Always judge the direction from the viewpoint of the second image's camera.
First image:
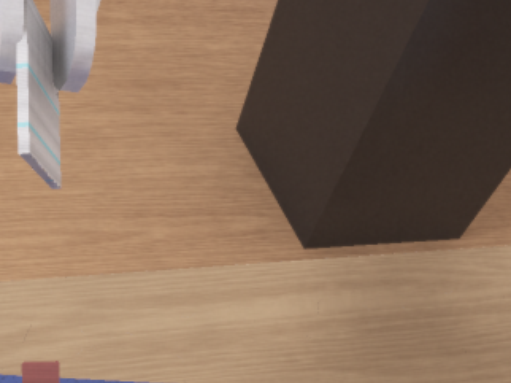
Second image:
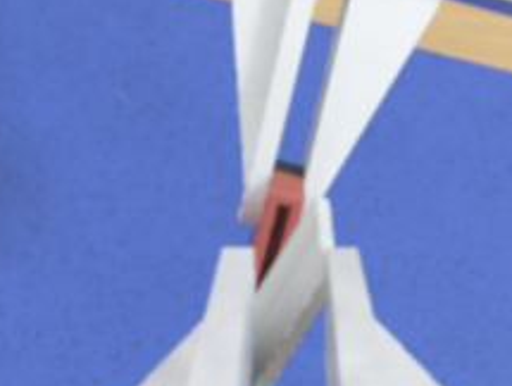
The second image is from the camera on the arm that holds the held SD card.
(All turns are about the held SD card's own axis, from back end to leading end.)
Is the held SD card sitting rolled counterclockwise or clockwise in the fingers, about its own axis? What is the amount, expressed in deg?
30° clockwise
